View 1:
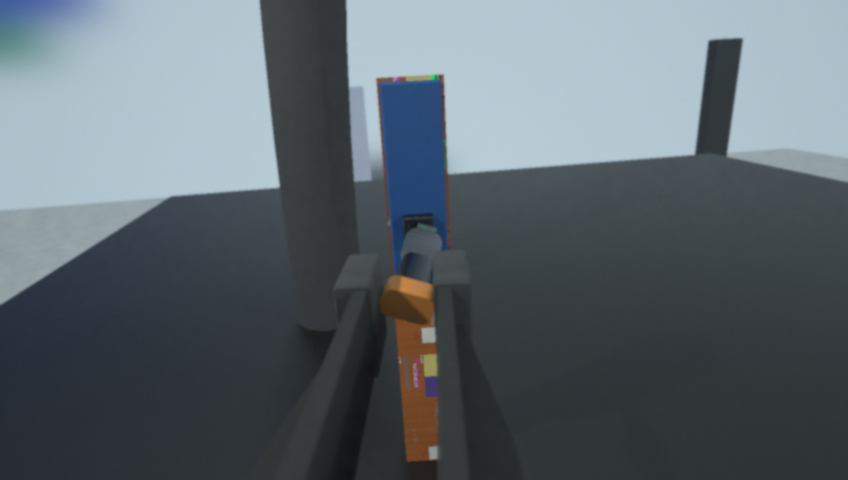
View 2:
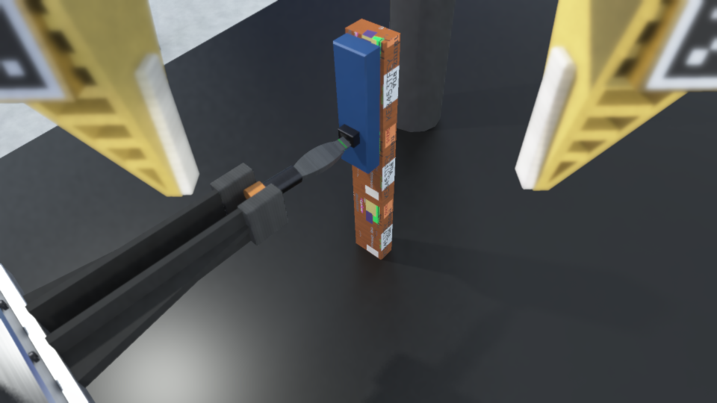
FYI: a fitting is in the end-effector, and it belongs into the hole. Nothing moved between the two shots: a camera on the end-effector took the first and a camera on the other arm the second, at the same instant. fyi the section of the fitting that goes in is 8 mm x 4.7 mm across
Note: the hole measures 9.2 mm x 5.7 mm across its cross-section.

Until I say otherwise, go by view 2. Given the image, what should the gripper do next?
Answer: Tilt the fitting's tail end 5° toward the bottom of the picture and 4° to the near side, pivoting on its tip. Twist it 17° counterclockwise, as seen from its tail end. Move the fitting 2.6 mm toward the top of the picture and 1.9 mm to the far side. Then guide it straight in.
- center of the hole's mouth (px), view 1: [418, 228]
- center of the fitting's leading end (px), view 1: [426, 230]
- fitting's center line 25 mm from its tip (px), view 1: [421, 250]
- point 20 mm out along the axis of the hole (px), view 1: [419, 244]
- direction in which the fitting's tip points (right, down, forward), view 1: [0.08, -0.31, 0.95]
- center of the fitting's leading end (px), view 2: [346, 142]
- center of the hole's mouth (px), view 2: [345, 138]
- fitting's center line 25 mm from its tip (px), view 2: [315, 161]
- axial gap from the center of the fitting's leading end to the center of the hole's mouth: 2.5 mm
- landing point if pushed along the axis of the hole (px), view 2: [349, 140]
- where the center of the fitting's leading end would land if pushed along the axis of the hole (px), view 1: [426, 228]

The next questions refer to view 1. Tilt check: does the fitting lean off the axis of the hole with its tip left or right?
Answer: right

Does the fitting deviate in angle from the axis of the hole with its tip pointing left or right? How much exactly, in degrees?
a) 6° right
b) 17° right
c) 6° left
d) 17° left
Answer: a

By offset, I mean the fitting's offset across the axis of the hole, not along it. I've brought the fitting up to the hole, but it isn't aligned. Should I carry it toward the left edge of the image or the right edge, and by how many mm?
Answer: The left edge, 3.2 mm

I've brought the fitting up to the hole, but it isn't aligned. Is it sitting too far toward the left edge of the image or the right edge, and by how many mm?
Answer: The right edge, 3.2 mm
